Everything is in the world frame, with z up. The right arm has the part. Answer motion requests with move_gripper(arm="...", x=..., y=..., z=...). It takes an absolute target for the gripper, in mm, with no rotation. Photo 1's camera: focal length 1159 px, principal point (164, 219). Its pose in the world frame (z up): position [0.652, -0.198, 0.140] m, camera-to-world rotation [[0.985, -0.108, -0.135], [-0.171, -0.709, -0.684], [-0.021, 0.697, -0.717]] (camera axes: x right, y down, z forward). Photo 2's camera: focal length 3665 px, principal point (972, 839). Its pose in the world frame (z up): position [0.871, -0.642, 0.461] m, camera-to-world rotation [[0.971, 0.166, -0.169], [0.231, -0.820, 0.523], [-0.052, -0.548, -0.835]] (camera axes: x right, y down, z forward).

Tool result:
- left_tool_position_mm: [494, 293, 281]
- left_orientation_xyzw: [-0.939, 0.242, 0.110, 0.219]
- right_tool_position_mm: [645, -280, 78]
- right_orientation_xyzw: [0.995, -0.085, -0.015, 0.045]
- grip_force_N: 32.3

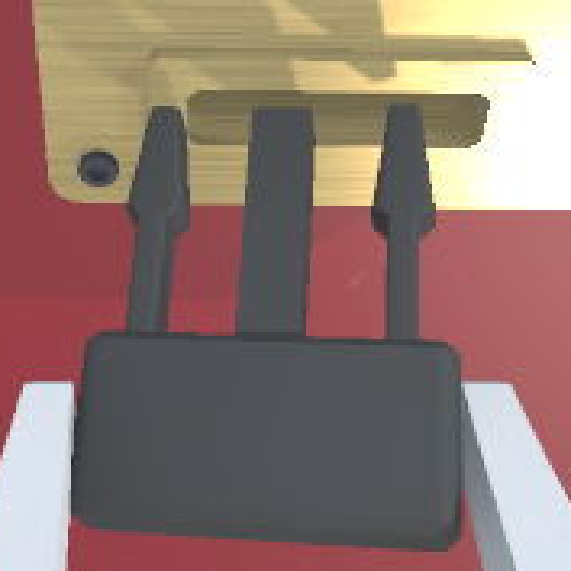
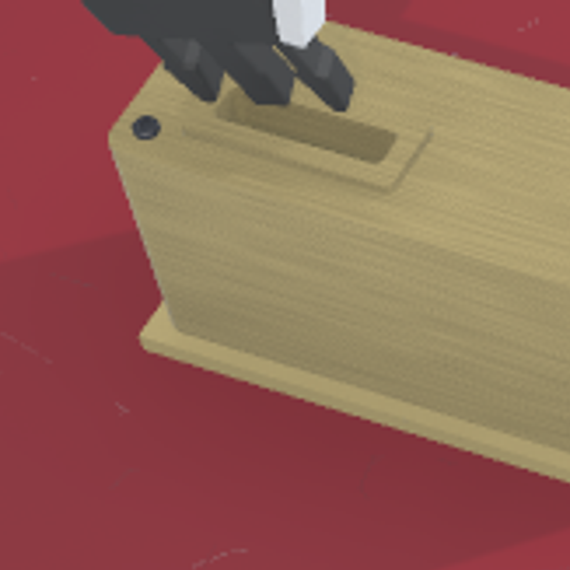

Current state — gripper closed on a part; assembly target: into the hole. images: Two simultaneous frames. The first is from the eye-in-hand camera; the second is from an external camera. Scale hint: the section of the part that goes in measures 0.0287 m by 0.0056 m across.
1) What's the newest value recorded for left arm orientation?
[-0.939, 0.242, 0.110, 0.219]

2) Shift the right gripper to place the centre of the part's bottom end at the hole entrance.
move_gripper(arm="right", x=650, y=-283, z=75)
